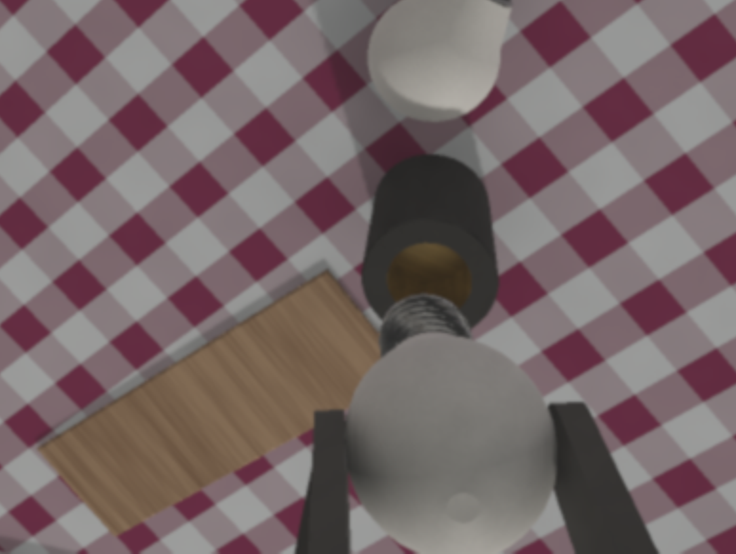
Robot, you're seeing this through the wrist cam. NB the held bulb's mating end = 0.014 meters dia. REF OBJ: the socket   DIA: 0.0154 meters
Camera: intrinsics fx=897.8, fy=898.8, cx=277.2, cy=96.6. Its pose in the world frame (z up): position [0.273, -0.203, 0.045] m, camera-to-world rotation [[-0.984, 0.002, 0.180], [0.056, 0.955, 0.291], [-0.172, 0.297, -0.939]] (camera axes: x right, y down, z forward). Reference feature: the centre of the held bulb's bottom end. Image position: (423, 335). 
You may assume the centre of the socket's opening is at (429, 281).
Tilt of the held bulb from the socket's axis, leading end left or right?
Left
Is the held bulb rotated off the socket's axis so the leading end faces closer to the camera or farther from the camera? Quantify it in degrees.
Farther, 7 degrees
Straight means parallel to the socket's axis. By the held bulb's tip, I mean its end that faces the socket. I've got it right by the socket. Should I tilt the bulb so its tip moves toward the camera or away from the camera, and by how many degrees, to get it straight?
Tip toward the camera, 7°
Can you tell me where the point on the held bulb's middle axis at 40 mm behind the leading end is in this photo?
(460, 496)
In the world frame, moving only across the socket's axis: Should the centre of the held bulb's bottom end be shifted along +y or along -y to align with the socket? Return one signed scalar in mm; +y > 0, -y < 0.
6.0
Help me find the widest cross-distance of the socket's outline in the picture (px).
85 px
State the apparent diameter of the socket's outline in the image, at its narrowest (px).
74 px
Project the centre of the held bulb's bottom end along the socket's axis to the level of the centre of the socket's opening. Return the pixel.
(426, 251)
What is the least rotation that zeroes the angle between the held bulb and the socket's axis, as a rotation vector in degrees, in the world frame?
[-7, 7, 0]
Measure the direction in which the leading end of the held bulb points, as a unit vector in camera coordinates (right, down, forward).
[0.06, -0.18, 0.98]
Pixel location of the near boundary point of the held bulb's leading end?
(424, 293)
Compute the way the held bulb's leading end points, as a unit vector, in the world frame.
[0.12, 0.12, -0.99]
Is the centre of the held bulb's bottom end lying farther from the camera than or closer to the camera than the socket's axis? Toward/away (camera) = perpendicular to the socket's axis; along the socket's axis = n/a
Closer
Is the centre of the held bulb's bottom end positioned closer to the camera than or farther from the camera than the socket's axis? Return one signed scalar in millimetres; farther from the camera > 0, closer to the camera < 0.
-6.0
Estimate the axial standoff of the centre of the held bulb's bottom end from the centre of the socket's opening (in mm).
27.8 mm
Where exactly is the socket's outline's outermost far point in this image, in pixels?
(427, 318)
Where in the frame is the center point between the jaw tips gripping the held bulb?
(445, 429)
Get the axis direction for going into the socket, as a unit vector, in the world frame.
[0.00, 0.00, -1.00]
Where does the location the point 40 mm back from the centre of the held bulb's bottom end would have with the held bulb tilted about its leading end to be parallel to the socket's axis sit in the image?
(416, 534)
